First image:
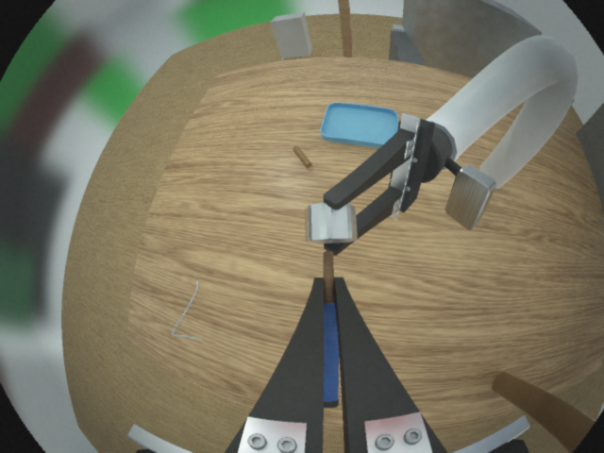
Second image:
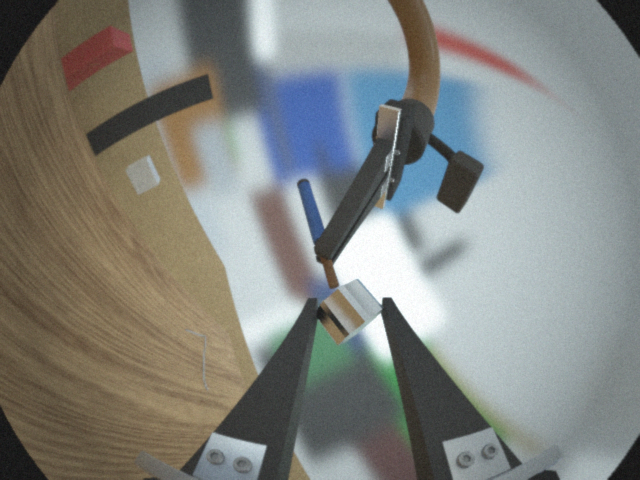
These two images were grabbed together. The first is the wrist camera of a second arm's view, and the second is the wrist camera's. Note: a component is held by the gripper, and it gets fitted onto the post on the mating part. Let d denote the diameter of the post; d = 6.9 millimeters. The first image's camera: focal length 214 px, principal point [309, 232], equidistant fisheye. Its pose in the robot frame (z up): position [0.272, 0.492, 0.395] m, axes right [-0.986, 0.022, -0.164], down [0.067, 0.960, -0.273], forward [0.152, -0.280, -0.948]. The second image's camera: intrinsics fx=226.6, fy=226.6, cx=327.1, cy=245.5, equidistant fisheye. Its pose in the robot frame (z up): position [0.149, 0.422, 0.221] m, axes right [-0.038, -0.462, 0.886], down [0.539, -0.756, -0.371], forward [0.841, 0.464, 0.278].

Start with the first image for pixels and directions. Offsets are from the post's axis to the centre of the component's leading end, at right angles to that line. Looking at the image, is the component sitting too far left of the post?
No
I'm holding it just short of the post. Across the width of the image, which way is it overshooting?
To the right.
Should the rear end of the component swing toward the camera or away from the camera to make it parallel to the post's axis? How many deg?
21 degrees away
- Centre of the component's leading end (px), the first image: [331, 241]
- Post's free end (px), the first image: [328, 253]
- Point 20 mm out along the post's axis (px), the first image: [327, 227]
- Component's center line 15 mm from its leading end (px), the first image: [330, 219]
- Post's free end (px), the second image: [334, 286]
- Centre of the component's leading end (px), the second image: [338, 297]
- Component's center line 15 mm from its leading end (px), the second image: [353, 316]
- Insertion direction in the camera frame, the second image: [-0.26, -0.82, 0.51]
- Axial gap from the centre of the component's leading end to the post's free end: 0.9 cm
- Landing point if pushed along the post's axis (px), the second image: [334, 285]
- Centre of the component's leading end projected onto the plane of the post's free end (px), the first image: [331, 253]
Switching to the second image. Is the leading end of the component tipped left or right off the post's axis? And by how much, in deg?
21 degrees left
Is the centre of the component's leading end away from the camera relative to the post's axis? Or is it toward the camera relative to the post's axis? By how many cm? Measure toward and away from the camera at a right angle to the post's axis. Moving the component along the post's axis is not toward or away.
0.2 cm toward
